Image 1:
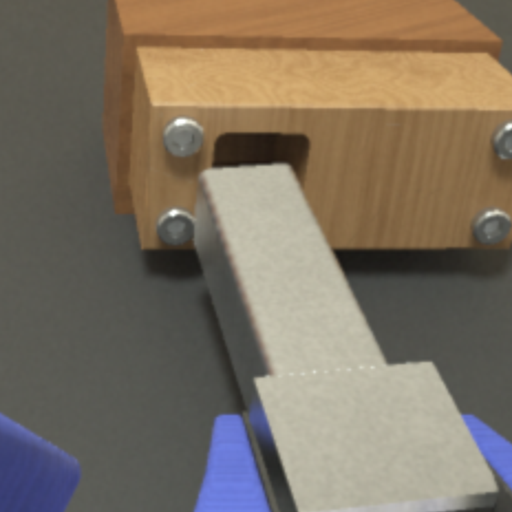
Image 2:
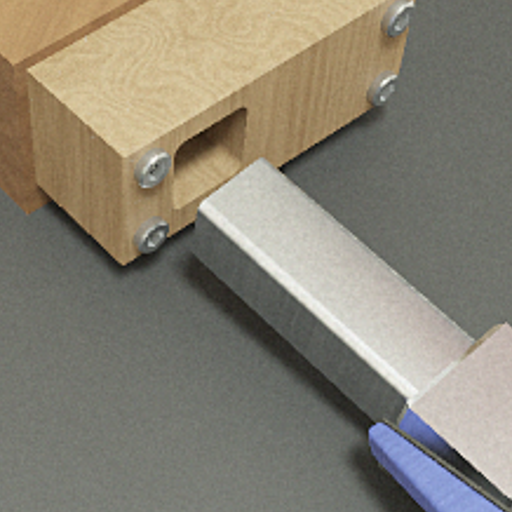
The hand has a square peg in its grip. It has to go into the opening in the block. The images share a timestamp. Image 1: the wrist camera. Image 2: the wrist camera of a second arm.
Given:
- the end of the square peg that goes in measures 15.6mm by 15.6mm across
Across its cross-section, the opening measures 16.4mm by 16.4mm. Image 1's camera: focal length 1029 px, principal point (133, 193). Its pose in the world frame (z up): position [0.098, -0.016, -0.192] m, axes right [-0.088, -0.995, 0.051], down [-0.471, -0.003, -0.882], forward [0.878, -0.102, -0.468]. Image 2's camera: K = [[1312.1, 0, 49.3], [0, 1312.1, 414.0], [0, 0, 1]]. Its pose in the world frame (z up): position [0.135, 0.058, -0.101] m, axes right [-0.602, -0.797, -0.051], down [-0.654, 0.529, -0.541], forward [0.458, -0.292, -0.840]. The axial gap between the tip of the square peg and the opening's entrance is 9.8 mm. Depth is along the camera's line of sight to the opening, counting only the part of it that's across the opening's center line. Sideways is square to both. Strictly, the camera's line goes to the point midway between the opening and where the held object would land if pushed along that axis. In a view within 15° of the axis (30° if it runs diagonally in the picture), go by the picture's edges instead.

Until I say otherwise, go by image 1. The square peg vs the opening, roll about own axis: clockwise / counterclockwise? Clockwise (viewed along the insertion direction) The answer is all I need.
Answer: Counterclockwise
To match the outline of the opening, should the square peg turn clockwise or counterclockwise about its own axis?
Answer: Clockwise
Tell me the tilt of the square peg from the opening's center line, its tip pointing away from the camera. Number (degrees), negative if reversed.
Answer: -8
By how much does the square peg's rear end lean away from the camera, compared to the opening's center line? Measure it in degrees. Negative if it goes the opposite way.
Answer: 8
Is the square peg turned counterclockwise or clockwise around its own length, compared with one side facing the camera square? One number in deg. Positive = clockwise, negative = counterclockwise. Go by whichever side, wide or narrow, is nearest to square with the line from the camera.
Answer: 22
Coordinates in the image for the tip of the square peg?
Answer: (242, 206)
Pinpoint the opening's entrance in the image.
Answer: (258, 176)
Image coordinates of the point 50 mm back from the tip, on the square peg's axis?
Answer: (336, 444)
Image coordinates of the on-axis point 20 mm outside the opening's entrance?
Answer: (283, 236)
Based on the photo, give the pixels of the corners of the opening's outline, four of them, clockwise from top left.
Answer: (215, 132), (312, 133), (299, 218), (207, 218)
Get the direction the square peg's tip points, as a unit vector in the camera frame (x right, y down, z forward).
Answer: [-0.15, -0.57, 0.81]
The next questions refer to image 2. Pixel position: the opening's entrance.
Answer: (209, 158)
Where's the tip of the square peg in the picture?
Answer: (227, 205)
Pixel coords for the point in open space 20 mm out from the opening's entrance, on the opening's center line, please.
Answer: (288, 226)
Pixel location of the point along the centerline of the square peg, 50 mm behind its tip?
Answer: (448, 404)
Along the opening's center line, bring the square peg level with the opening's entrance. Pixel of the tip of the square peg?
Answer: (189, 173)
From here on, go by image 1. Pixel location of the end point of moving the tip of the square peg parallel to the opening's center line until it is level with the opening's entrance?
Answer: (232, 178)
